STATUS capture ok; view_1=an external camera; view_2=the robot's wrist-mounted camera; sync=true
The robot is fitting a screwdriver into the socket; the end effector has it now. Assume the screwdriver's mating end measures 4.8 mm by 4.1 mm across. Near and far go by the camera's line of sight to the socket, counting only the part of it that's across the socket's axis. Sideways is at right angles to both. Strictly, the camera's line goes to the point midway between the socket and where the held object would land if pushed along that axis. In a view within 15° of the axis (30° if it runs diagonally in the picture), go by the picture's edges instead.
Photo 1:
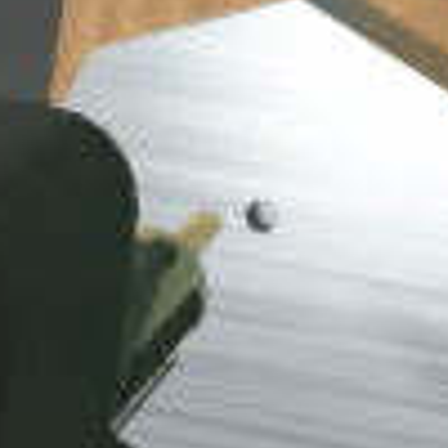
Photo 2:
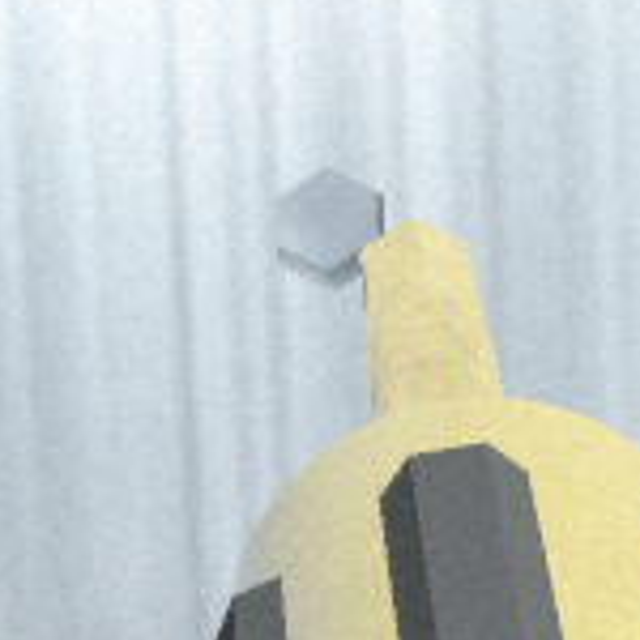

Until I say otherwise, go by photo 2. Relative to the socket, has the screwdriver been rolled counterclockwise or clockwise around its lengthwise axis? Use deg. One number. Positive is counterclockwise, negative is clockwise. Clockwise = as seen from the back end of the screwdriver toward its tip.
0

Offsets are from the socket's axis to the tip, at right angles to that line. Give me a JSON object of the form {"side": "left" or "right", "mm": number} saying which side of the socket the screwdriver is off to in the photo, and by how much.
{"side": "right", "mm": 2.4}

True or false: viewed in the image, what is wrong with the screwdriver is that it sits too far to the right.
True

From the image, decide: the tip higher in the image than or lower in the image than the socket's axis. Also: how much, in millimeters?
higher, 1.4 mm

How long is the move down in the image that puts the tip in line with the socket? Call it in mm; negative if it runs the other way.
1.4

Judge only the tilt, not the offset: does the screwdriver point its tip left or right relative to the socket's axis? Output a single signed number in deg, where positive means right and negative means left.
0

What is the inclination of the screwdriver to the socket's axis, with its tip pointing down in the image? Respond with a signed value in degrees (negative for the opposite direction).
-8

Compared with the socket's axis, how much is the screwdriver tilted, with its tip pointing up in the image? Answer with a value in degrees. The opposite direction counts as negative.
8
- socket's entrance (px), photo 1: [261, 216]
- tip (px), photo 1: [206, 223]
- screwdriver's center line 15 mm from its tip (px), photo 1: [183, 248]
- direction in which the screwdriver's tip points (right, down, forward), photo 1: [0.05, -0.04, 1.00]
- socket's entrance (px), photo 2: [330, 229]
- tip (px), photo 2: [414, 274]
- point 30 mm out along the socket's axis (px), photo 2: [365, 355]
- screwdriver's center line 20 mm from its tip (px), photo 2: [444, 444]
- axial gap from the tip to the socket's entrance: 20.3 mm
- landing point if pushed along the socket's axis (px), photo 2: [386, 195]
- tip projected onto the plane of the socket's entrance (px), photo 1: [254, 198]

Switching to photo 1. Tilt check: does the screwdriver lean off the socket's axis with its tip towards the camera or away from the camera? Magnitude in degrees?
away, 6 degrees
